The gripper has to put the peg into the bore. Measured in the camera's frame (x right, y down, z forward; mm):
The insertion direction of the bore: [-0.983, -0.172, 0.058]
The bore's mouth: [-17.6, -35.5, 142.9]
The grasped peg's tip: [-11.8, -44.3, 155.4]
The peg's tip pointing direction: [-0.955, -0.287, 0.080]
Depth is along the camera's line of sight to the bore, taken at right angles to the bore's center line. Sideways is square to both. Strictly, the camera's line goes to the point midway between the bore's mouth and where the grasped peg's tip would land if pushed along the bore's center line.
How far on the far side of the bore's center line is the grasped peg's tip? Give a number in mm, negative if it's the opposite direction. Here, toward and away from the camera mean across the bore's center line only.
+15
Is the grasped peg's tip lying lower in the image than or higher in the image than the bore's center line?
Higher
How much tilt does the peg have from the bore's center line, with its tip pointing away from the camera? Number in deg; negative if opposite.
+3
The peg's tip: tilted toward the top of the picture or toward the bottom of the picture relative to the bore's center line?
Up
